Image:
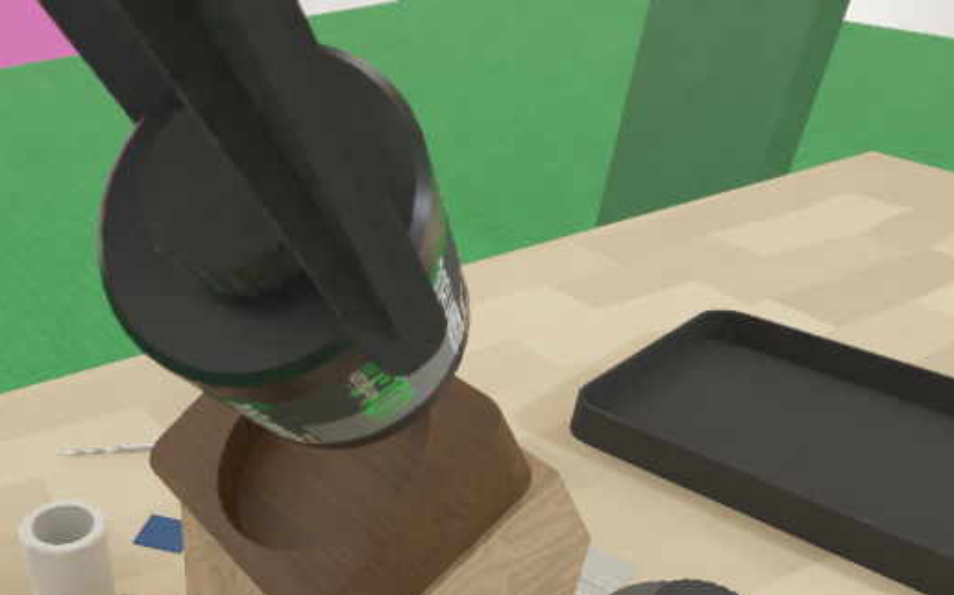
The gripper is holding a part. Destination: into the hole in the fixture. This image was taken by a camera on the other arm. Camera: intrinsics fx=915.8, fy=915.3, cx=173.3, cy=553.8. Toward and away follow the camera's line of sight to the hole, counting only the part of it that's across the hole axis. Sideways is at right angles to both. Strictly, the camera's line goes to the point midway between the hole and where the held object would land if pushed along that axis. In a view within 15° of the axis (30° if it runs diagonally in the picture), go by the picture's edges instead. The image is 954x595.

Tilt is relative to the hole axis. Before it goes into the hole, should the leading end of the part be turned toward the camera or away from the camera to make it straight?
toward
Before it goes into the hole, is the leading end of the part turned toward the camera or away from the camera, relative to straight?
away
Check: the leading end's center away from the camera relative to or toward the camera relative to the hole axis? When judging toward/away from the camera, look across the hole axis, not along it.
toward
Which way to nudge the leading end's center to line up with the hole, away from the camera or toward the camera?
away
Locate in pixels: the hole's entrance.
(316, 447)
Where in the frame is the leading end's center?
(343, 329)
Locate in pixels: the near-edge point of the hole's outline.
(368, 523)
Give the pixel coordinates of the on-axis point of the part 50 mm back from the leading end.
(284, 255)
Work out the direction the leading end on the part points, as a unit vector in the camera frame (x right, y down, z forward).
[0.39, 0.04, 0.92]
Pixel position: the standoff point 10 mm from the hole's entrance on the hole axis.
(301, 428)
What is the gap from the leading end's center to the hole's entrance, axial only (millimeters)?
46.0 mm
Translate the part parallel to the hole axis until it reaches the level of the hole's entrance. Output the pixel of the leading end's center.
(412, 433)
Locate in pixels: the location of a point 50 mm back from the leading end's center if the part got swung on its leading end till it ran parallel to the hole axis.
(238, 171)
